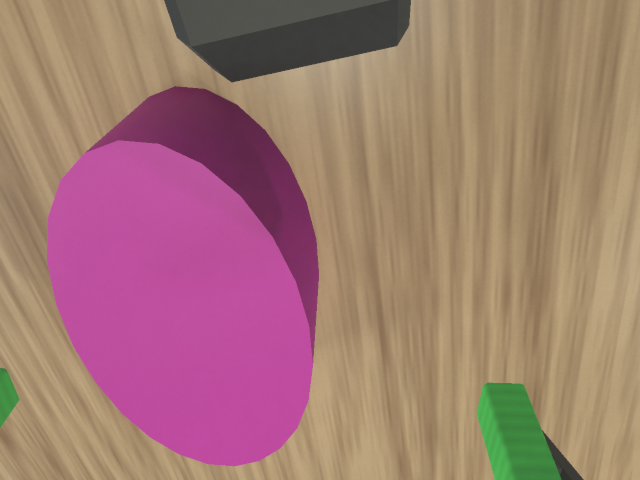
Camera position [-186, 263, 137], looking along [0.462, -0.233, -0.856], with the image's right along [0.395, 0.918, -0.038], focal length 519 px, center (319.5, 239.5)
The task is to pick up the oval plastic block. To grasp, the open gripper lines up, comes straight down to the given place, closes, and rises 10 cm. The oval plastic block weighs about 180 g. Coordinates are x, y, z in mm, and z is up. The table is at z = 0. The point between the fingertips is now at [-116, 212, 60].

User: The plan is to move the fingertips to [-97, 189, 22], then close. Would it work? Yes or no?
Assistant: Yes
